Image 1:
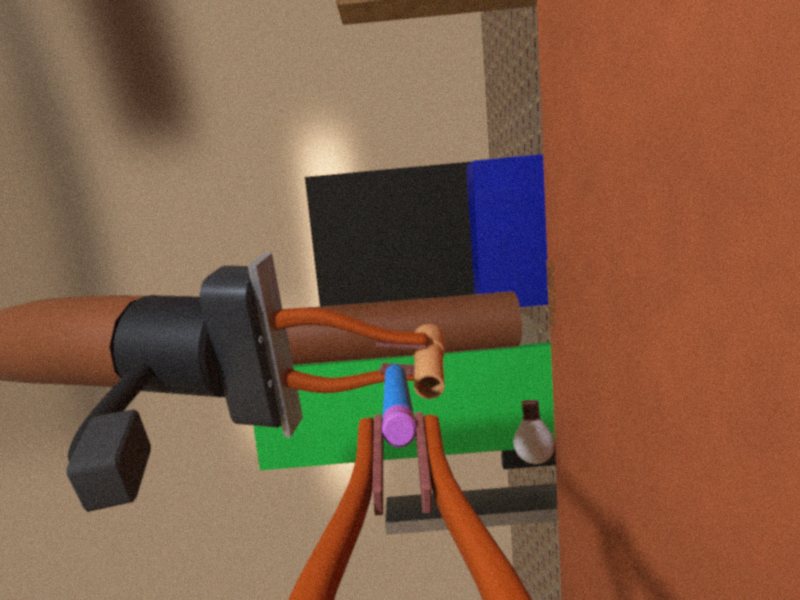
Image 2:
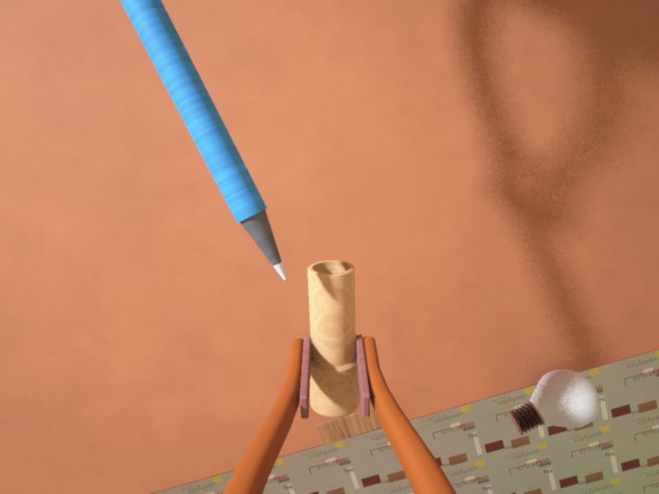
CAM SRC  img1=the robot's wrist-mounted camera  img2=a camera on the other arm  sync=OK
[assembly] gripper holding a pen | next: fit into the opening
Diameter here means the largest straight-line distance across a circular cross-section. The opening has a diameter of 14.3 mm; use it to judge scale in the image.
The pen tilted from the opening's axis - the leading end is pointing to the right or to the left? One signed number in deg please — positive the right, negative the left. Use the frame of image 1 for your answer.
-3
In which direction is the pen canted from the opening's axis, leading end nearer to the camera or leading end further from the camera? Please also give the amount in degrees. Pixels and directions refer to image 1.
Further, 25°
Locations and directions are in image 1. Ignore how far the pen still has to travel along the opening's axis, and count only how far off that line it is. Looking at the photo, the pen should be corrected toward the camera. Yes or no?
No
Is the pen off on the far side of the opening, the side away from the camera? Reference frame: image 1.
No
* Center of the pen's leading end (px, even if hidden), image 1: (395,368)
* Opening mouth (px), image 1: (429,386)
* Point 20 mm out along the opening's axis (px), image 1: (429,407)
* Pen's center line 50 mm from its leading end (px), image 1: (396,383)
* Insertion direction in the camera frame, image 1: [0.04, -0.42, 0.90]
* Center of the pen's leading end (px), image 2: (285,279)
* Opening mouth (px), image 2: (331,267)
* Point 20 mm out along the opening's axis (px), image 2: (329,215)
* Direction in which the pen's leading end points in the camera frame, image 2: [0.44, 0.89, 0.16]
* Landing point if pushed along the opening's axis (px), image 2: (285,286)
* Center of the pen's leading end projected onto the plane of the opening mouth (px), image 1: (395,365)
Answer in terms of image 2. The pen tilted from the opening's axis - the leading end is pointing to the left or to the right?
Right
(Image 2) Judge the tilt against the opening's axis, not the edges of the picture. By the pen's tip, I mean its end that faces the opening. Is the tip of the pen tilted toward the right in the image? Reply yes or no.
yes
